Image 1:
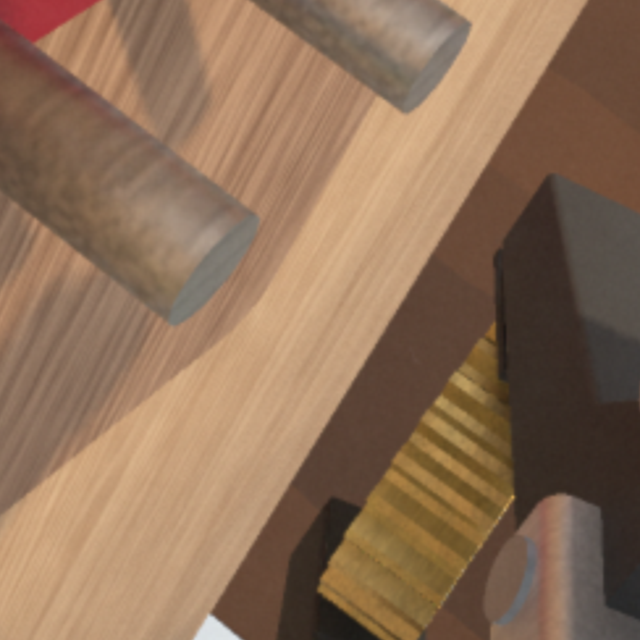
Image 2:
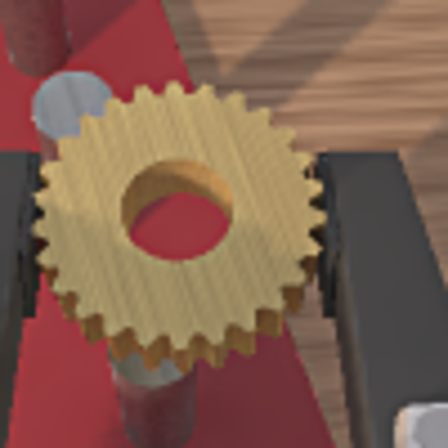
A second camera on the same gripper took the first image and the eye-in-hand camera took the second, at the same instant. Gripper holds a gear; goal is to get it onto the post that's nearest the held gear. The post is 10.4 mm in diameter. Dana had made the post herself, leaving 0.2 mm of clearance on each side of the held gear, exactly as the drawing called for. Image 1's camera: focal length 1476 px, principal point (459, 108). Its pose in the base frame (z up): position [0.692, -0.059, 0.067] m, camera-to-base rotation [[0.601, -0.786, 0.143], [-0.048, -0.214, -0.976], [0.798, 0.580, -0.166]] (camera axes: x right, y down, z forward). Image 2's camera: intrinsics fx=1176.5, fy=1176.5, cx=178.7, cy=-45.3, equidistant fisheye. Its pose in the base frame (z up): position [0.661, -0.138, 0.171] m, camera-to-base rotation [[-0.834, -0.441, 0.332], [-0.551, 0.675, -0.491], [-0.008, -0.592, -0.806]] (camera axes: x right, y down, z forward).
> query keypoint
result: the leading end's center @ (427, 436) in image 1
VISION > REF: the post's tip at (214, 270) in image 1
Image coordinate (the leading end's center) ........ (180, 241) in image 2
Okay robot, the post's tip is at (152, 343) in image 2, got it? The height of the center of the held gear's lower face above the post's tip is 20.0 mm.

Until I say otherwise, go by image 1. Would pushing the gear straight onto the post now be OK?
Not yet. Shift the gear 5.7 mm towards the camera. Then guide it straight on.
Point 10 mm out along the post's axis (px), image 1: (318, 350)
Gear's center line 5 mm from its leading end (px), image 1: (480, 474)
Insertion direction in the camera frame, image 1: [-0.80, -0.58, 0.17]
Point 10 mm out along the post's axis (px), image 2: (149, 315)
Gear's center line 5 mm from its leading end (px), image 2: (178, 221)
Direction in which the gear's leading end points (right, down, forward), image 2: [0.04, 0.59, 0.80]
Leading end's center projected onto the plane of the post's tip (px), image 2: (181, 306)
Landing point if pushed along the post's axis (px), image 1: (227, 281)

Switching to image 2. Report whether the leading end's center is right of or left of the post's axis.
Right

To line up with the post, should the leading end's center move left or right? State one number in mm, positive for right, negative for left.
-3.6

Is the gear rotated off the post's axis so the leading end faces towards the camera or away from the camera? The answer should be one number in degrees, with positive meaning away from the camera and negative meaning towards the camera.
-0.3

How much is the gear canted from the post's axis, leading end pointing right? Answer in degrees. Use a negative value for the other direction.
2.1

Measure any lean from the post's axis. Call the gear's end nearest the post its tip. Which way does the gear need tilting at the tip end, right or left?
Left
